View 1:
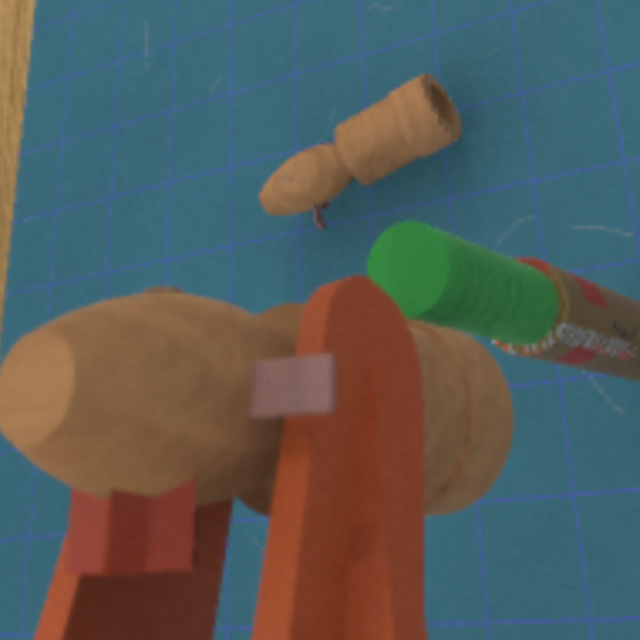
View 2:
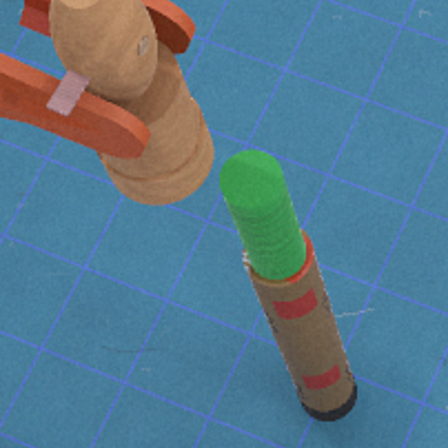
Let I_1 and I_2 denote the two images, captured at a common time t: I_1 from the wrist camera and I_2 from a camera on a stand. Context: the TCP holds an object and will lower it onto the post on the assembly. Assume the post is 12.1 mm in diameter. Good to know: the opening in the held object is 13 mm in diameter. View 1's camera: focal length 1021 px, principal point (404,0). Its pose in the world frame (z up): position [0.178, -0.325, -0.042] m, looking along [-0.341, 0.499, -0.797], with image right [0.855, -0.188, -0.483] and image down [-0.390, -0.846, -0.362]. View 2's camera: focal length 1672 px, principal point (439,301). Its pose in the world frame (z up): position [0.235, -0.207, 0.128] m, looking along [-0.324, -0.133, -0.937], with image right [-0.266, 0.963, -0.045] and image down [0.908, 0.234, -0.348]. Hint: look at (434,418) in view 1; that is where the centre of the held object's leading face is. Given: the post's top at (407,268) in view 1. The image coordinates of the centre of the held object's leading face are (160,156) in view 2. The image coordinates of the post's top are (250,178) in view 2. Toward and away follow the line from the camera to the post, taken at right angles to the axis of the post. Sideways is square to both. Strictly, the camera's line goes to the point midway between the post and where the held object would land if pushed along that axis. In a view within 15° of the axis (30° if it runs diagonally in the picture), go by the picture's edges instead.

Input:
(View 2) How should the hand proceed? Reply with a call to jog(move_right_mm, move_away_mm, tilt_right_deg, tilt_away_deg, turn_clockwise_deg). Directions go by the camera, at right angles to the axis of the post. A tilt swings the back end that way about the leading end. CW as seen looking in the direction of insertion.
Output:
jog(14.1, -11.4, 0, 0, 0)
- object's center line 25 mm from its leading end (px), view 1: (318,409)
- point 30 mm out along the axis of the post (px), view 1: (268,224)
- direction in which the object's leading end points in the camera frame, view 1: [0.48, 0.36, 0.80]
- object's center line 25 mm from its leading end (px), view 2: (132,95)
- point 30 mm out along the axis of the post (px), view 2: (224,106)
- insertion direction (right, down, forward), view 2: [0.04, 0.35, 0.94]
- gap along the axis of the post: 0 mm
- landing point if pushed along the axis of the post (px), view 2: (160,156)
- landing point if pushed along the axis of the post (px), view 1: (435,418)
